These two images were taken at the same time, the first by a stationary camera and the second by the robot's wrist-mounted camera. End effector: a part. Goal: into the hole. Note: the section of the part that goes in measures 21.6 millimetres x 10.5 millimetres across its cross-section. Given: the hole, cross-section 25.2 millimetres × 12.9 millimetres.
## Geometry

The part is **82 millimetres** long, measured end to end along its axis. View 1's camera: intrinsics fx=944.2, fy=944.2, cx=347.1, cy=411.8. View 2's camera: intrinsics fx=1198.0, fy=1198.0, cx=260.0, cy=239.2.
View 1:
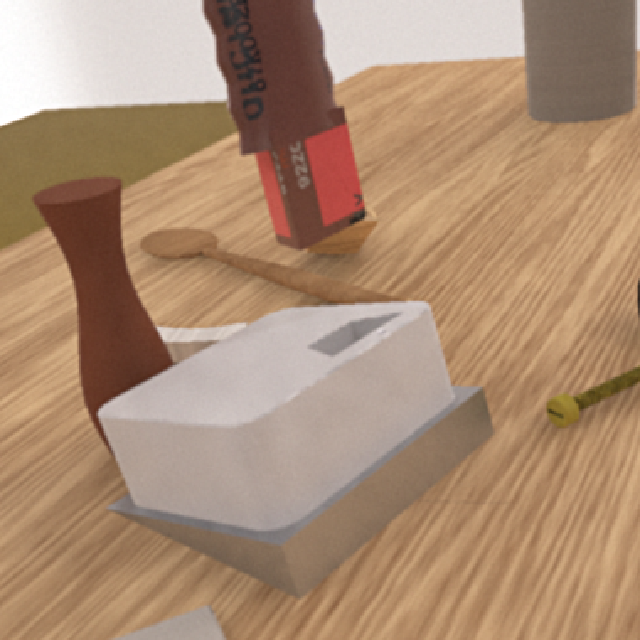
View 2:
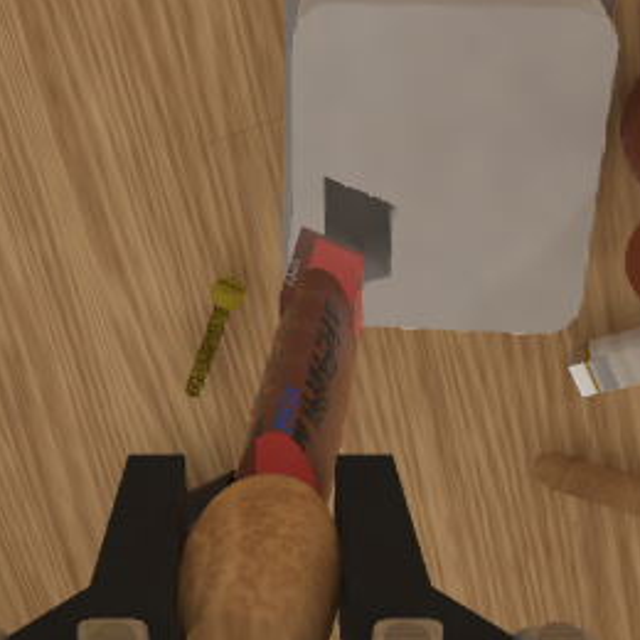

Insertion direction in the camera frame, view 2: [0.08, -0.46, 0.88]
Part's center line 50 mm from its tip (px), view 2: [287, 471]
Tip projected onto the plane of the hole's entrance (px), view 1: [348, 340]
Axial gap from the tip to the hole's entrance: 24.2 mm
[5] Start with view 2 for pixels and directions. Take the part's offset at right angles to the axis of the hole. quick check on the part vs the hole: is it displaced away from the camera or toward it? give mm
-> toward the camera, 4.3 mm
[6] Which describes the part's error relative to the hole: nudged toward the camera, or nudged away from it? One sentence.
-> It's nudged toward the camera.
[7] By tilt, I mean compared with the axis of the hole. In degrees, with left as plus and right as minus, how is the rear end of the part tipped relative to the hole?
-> +5°
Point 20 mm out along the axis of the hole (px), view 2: [355, 293]
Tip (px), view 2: [332, 283]
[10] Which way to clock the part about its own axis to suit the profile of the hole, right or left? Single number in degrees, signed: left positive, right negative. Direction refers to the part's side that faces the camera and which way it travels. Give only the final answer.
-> 0
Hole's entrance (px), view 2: [356, 239]
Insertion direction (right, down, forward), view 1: [0.28, 0.89, 0.35]
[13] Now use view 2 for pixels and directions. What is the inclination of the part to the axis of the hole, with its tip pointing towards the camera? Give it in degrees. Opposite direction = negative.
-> 0
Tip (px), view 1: [316, 234]
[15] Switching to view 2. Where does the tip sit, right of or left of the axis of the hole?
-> Left
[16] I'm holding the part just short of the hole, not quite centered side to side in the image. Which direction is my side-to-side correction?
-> Rightward.
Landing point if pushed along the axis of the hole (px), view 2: [337, 218]
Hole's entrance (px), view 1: [348, 333]
